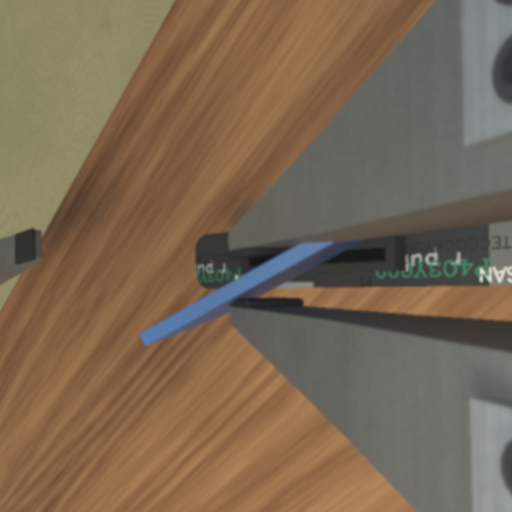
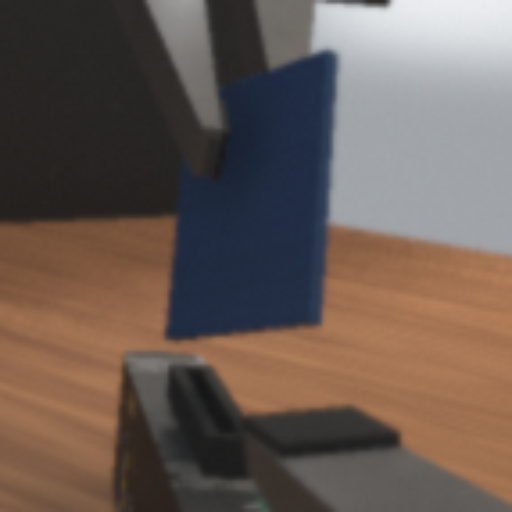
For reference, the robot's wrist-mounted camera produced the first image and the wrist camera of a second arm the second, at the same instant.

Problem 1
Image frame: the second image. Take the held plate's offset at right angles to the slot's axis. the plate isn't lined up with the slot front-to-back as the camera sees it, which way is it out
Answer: back, away from the camera

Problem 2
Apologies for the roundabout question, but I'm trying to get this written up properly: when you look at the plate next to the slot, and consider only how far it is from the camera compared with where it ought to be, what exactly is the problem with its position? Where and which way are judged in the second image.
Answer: It's too far from the camera

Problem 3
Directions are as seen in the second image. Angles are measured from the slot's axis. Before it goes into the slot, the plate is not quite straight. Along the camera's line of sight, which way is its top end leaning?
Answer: Away from the camera

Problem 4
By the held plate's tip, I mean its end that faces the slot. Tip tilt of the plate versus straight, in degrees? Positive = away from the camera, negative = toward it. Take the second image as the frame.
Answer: -21°

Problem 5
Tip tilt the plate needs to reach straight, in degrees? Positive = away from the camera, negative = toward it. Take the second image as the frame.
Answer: +21°

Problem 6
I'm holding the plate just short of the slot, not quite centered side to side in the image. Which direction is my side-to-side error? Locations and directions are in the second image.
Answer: Rightward.
